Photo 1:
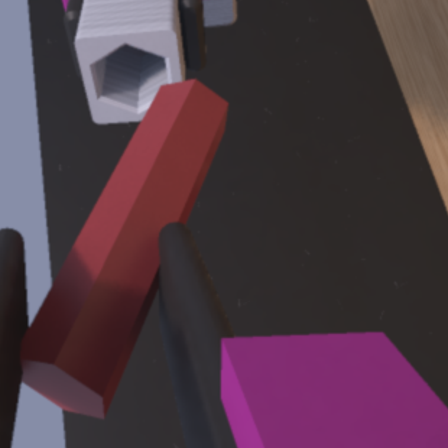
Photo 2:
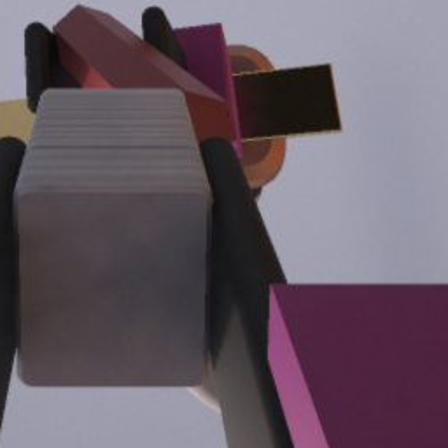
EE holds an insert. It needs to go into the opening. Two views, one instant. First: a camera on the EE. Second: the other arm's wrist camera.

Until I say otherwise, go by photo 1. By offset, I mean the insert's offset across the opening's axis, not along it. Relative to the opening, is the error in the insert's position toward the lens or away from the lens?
Toward the lens
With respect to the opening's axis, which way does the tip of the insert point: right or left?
Right
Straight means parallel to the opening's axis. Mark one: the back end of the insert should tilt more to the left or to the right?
right
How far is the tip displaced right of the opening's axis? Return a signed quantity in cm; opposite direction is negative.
1.37
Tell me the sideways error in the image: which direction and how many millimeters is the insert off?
Right, 13.7 mm
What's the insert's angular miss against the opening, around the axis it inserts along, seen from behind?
9 degrees clockwise
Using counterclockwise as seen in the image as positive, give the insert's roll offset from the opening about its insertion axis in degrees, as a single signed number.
-9
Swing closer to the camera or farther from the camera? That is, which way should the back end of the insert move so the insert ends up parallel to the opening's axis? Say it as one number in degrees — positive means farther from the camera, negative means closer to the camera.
-5
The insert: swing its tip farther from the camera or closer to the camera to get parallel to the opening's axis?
Farther
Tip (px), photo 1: (192, 108)
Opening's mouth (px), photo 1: (131, 79)
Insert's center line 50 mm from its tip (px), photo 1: (97, 306)
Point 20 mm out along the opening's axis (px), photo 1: (126, 138)
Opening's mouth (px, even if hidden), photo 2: (112, 165)
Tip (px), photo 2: (192, 136)
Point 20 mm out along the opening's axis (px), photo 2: (112, 120)
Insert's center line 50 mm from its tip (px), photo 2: (101, 53)
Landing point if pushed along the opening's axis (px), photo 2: (199, 162)
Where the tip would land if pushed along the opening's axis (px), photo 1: (192, 76)
